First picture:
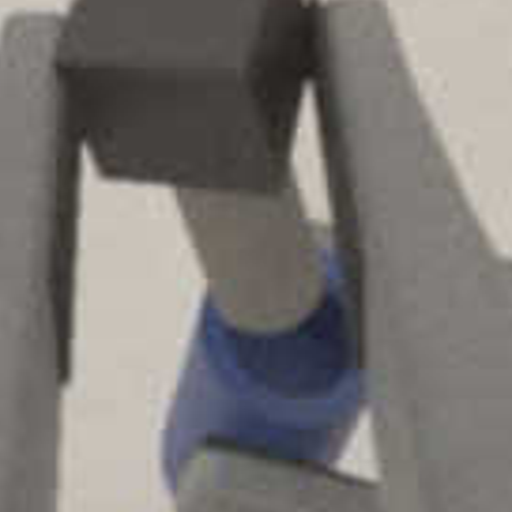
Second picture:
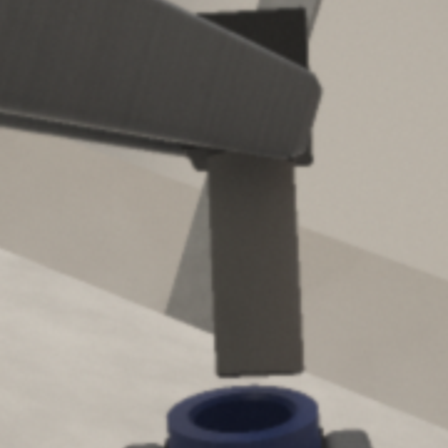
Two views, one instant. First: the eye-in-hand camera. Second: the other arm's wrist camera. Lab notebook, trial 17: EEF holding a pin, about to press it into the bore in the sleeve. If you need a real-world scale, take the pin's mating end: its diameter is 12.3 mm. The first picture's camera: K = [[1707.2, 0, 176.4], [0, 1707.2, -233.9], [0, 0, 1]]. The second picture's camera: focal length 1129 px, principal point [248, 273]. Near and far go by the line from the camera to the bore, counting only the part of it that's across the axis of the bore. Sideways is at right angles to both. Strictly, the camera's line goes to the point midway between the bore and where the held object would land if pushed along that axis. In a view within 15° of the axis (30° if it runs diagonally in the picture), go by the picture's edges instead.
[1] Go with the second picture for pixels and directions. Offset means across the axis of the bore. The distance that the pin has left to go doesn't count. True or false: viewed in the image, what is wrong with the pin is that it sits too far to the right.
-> True

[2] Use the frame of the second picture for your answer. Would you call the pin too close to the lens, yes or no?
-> No

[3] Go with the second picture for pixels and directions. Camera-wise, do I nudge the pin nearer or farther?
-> nearer

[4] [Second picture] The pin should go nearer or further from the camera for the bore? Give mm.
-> Nearer, 4 mm.

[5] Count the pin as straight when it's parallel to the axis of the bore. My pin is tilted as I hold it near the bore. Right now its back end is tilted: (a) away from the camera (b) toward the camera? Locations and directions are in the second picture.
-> a
